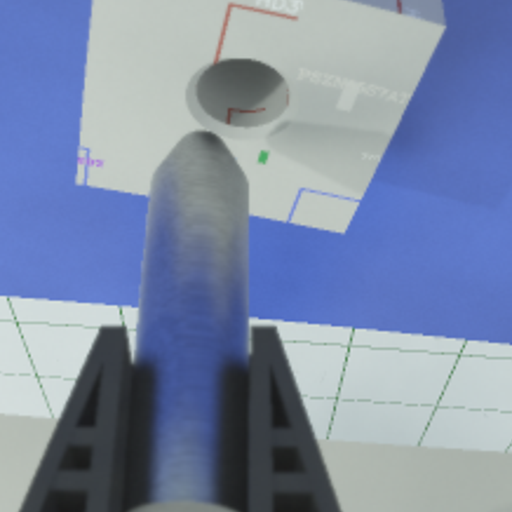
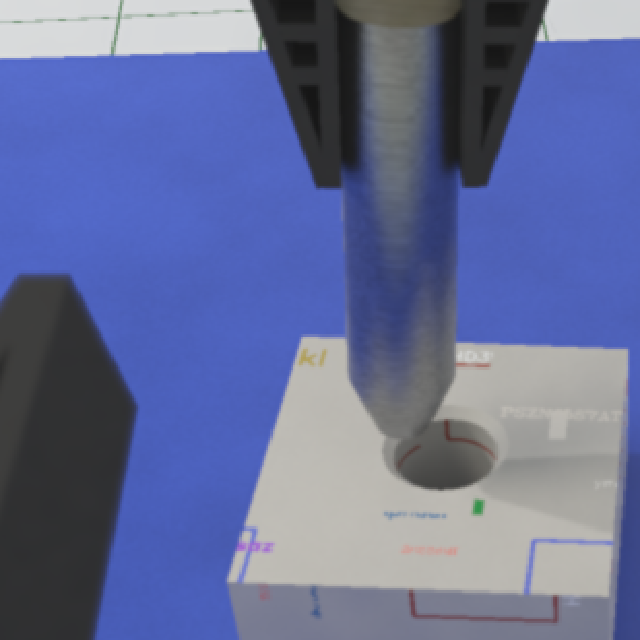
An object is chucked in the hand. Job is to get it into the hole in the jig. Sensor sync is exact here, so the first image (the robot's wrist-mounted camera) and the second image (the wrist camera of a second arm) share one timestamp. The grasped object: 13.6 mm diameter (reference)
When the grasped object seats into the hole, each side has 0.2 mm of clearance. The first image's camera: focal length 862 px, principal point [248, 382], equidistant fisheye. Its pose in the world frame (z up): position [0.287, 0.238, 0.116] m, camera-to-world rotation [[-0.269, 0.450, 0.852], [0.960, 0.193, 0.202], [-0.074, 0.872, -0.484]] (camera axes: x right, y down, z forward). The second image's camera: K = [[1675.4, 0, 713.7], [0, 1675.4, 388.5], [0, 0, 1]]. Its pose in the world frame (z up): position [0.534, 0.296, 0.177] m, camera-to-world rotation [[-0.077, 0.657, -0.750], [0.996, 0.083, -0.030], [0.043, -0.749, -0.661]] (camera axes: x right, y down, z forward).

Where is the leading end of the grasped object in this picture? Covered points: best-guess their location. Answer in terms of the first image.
[201, 148]

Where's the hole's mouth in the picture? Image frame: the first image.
[242, 100]

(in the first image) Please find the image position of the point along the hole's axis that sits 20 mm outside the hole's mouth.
[230, 200]

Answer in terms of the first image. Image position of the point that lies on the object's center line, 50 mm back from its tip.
[187, 457]

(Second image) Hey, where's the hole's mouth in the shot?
[445, 446]

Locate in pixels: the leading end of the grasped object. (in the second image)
[402, 421]

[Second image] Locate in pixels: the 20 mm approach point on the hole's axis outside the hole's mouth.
[435, 332]

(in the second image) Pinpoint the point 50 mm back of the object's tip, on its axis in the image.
[399, 71]

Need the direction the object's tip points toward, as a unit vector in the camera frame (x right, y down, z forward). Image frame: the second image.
[-0.10, 0.80, 0.59]

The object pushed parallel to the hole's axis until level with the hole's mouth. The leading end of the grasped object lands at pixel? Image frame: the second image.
[407, 465]

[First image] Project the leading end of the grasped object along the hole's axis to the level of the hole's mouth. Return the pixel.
[207, 112]

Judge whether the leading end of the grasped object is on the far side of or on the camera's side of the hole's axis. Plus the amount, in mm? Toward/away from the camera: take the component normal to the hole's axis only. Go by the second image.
camera's side, 2.8 mm

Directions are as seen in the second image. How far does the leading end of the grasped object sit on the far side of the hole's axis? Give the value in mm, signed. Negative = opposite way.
-2.8

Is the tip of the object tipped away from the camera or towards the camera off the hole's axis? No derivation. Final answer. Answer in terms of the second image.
towards

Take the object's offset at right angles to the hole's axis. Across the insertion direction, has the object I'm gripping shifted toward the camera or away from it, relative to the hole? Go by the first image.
It has shifted away from the camera.
